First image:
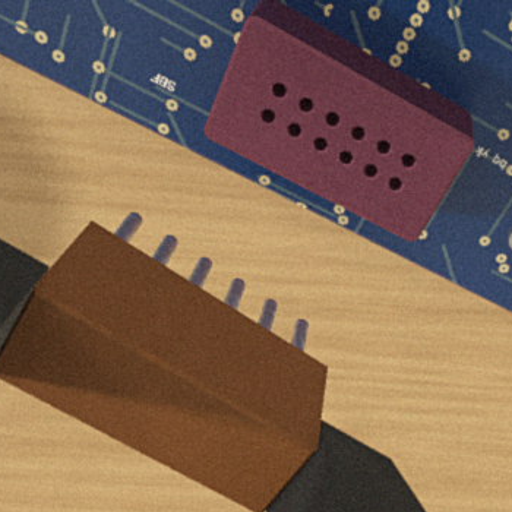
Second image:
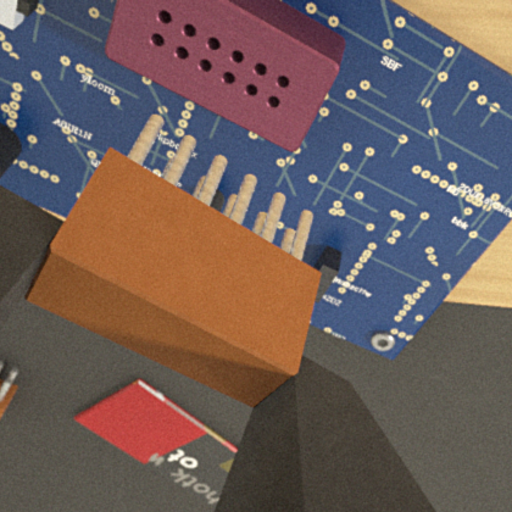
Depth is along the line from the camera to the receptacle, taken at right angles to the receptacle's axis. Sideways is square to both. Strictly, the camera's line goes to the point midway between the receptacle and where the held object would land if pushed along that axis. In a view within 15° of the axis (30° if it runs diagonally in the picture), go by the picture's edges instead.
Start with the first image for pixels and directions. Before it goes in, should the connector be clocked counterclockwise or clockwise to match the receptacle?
counterclockwise
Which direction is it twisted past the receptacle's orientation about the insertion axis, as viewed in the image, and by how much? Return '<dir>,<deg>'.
clockwise,9
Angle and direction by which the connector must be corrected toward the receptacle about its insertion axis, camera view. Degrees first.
9° counterclockwise
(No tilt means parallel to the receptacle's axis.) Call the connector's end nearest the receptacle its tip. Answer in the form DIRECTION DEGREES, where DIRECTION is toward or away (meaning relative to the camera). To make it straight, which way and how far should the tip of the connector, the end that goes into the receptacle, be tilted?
toward 7
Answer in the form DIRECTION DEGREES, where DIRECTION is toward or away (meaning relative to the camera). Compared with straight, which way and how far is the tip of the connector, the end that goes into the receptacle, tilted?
away 7
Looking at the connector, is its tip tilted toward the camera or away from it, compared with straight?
away
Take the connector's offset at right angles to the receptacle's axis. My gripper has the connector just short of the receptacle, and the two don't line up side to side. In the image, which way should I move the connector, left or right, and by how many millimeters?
Right, 7.4 mm
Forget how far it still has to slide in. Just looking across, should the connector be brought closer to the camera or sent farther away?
closer
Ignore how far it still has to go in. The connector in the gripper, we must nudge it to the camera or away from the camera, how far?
To the camera, 4.9 mm.
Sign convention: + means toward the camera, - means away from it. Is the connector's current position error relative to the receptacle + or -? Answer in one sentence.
The error is -.
